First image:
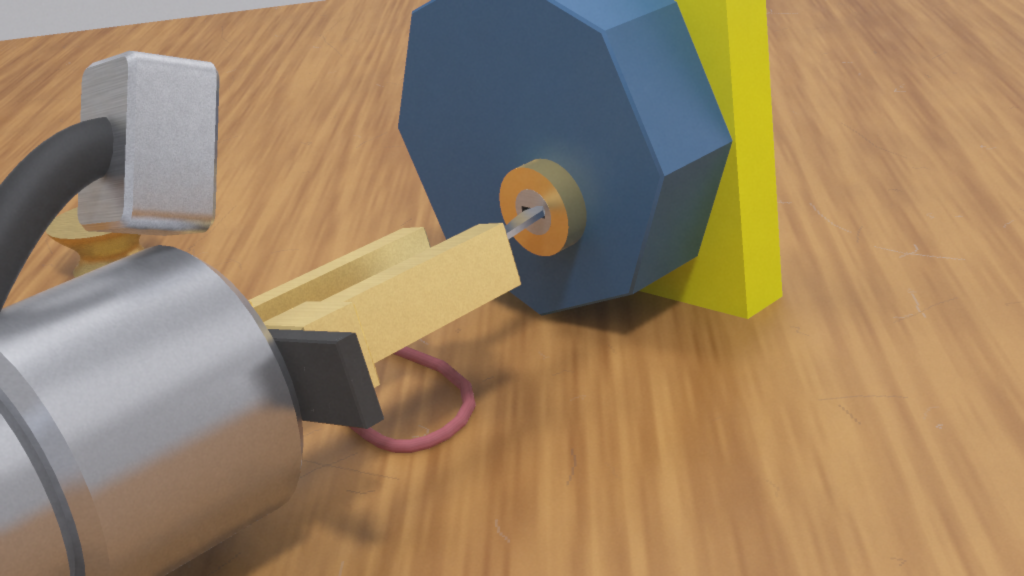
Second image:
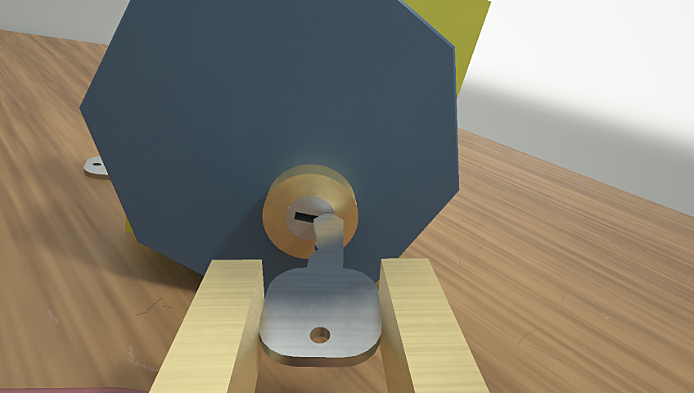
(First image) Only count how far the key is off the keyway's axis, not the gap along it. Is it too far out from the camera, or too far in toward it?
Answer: Too far in toward the camera, 5.4 mm.
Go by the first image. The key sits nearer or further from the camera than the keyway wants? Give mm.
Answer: Nearer, 5.4 mm.
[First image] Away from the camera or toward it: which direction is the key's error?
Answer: Toward the camera.
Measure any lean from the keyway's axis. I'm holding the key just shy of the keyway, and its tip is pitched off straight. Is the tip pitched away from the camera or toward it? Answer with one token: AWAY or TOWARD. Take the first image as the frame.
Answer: TOWARD
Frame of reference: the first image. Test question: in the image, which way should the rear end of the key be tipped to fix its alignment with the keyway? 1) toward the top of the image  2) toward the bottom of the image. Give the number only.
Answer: 1
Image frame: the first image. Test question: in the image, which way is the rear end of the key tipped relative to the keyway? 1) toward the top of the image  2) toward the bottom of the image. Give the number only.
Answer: 2
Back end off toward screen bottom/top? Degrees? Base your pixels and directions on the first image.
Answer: Toward screen bottom, 5°
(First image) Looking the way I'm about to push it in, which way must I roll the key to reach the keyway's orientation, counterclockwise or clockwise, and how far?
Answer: Clockwise, 12°.
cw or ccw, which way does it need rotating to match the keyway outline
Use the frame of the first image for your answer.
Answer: cw
